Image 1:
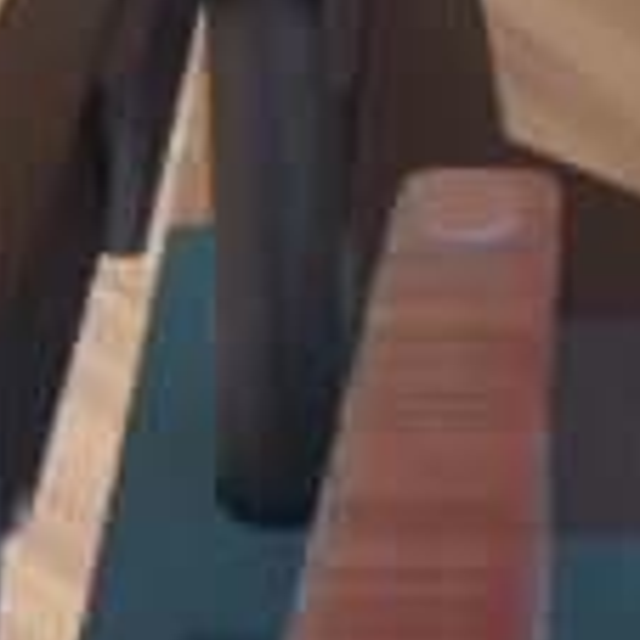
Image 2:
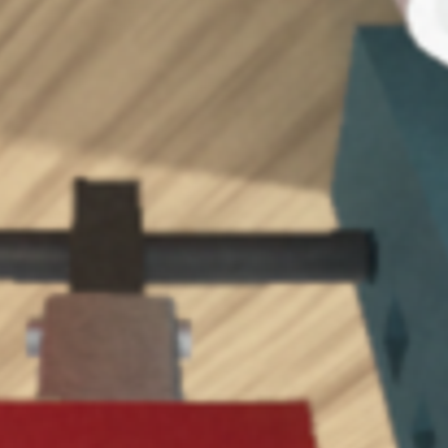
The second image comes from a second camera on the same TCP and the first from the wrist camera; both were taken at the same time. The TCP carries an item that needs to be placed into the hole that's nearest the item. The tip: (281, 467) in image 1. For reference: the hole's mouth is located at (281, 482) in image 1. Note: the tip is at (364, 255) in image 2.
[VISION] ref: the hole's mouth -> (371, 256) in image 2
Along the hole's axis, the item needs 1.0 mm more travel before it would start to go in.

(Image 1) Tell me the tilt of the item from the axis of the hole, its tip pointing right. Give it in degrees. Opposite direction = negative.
0
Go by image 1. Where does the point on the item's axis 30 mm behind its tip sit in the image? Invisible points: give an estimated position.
(273, 76)
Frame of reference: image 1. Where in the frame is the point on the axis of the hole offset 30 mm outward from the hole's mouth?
(273, 92)
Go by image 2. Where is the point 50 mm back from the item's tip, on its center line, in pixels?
(43, 256)
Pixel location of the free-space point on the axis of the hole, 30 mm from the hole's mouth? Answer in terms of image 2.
(180, 259)
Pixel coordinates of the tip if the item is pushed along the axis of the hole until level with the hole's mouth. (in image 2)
(370, 255)
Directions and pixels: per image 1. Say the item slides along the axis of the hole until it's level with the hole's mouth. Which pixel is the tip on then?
(281, 480)
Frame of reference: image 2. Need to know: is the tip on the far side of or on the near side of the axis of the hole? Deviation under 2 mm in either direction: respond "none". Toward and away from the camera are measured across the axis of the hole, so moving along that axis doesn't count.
none
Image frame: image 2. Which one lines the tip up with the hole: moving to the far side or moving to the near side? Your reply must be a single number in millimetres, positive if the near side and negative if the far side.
0
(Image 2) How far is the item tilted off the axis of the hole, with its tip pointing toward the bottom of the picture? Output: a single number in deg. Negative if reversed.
0
